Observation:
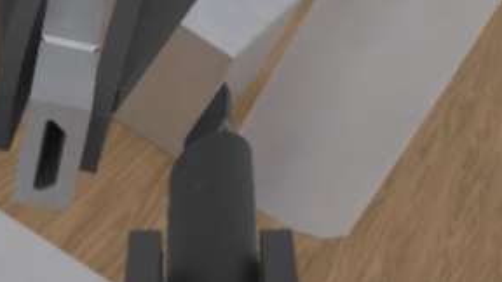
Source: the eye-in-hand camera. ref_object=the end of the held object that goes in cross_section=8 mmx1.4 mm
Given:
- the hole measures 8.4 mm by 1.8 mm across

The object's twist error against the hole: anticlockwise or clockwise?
The twist error is clockwise.

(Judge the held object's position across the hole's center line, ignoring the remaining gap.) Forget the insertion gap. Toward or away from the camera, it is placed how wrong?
Too much toward the camera

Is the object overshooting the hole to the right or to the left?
right
